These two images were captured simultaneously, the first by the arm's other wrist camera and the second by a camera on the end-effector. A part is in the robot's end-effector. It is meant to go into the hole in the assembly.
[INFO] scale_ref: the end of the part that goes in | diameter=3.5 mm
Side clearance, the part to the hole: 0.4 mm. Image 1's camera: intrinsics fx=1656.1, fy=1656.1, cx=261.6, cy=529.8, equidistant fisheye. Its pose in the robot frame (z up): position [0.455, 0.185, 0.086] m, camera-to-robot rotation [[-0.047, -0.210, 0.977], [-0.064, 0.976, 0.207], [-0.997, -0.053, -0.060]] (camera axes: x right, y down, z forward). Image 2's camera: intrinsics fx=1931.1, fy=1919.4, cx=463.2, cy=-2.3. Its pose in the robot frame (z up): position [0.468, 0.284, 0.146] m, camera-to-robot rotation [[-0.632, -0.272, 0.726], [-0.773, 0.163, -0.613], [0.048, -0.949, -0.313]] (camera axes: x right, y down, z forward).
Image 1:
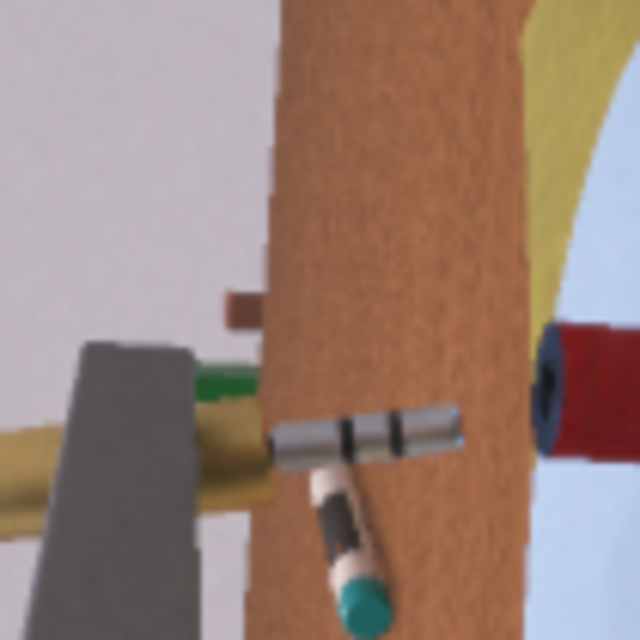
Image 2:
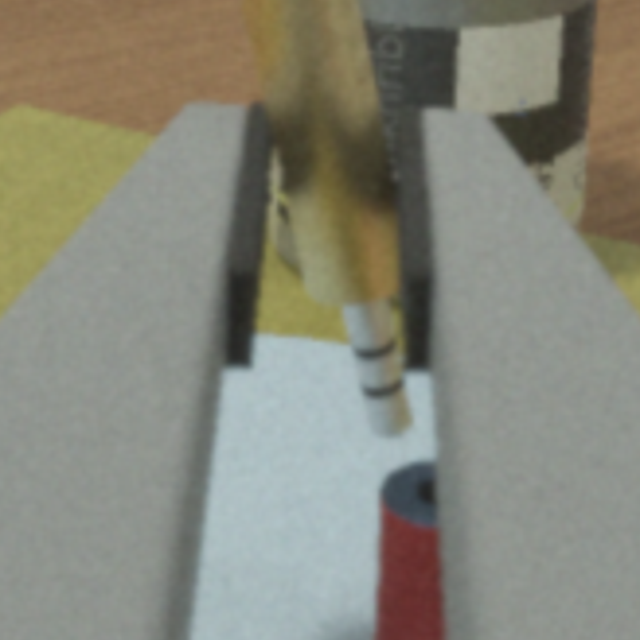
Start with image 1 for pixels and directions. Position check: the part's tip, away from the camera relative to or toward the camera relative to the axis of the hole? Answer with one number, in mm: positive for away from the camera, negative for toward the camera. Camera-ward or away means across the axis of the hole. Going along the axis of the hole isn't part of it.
3
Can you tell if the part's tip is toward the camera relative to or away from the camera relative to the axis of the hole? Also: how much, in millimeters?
Away, 3 mm
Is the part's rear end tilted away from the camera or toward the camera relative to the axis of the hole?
Away
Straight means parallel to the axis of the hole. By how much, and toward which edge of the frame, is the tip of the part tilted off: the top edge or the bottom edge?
11.0° toward the top edge
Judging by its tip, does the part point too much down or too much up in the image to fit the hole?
up
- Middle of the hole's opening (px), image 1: [547, 389]
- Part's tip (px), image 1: [460, 425]
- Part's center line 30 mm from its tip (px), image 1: [52, 479]
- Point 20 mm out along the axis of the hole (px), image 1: [266, 371]
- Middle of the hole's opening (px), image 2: [441, 492]
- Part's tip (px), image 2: [393, 430]
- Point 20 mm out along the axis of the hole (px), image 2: [453, 266]
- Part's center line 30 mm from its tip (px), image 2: [318, 89]
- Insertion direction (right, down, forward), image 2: [-0.05, 0.95, 0.31]
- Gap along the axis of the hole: 6 mm
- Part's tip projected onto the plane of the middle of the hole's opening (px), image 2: [390, 492]
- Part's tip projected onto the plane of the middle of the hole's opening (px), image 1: [536, 430]
